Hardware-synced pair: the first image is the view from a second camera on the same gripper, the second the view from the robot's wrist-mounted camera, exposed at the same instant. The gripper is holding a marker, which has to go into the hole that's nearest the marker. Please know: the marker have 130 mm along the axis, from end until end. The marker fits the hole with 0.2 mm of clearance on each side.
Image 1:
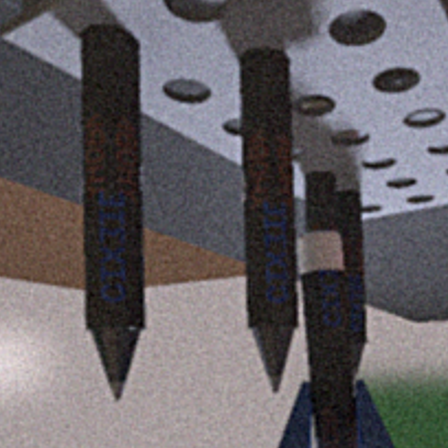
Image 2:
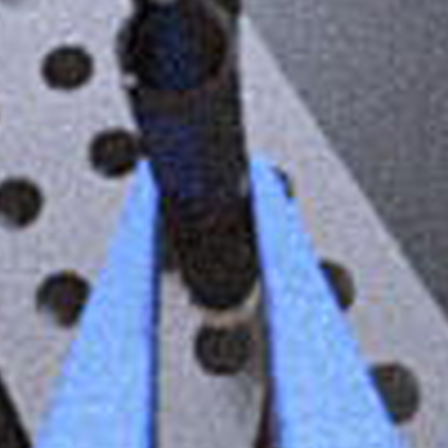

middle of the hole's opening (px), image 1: (313, 106)
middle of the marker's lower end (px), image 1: (318, 235)
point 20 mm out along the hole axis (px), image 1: (315, 163)
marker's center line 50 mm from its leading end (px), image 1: (331, 381)
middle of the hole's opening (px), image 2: (222, 345)
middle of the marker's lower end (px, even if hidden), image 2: (223, 293)
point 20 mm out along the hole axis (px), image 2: (222, 326)
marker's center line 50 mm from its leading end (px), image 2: (208, 216)
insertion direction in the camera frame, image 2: [0.03, 0.44, 0.90]
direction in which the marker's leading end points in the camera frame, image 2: [0.09, 0.44, 0.90]
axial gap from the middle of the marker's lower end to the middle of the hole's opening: 44.7 mm
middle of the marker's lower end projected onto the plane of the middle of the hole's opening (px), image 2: (222, 341)
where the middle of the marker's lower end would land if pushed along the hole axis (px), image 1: (313, 107)

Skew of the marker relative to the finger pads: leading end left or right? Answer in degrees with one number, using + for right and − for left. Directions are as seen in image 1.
-3

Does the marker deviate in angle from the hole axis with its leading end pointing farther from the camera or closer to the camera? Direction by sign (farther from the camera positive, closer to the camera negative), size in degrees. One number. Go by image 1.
0

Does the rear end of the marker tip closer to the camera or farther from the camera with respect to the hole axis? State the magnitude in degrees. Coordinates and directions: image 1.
0 degrees

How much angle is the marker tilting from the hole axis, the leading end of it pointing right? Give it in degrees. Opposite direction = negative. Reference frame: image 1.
-3

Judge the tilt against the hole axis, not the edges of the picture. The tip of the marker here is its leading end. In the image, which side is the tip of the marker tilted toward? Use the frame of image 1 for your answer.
Left

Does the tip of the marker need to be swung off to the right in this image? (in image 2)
No.
